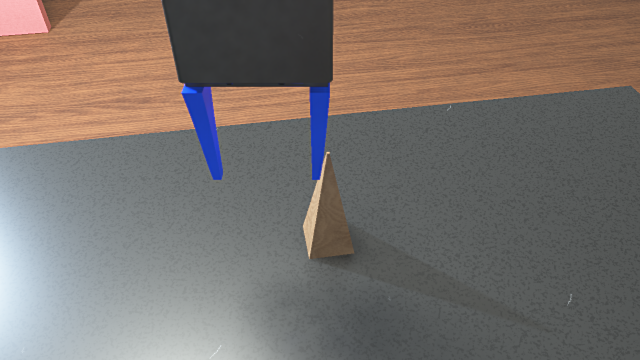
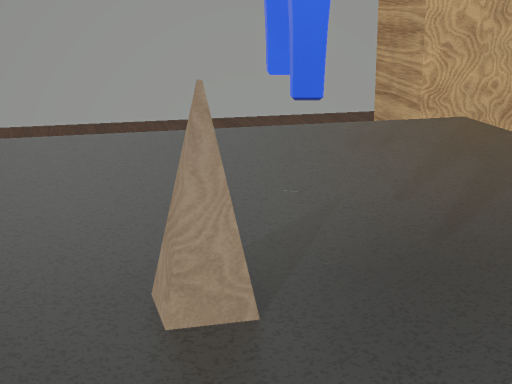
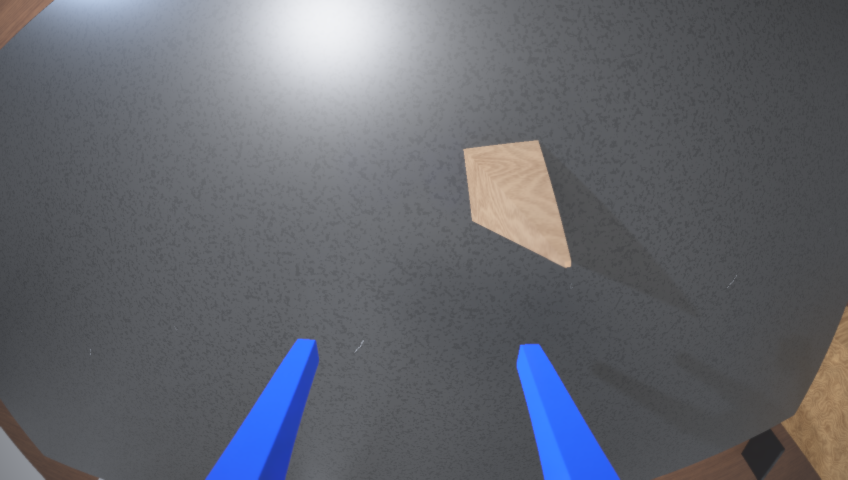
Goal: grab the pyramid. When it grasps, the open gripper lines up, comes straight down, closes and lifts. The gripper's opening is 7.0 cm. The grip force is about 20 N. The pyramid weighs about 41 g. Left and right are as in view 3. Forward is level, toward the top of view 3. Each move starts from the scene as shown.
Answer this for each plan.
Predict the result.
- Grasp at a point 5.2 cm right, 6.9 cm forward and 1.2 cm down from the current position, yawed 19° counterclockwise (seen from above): The fingers miss it, and close on air.
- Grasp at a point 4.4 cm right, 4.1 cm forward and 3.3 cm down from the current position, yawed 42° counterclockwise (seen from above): It slips out as the fingers close.
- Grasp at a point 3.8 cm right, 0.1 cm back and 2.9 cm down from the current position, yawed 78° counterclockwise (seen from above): A finger hits the pyramid on the way in.
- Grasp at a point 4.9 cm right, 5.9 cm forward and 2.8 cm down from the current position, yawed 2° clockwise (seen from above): The fingers miss it, and close on air.
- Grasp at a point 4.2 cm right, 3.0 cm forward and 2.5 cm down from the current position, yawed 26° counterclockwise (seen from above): It's held firmly, and lifts cleanly.
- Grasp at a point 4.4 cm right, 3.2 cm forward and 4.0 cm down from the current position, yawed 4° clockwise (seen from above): It's held firmly, and lifts cleanly.
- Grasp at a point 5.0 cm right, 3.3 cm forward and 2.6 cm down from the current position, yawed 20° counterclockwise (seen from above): It's held firmly, and lifts cleanly.
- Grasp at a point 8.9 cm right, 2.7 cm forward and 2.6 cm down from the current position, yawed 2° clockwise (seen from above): A finger hits the pyramid on the way in.
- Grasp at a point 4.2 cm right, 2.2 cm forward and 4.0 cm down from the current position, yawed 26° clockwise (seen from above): It slips out as the fingers close.
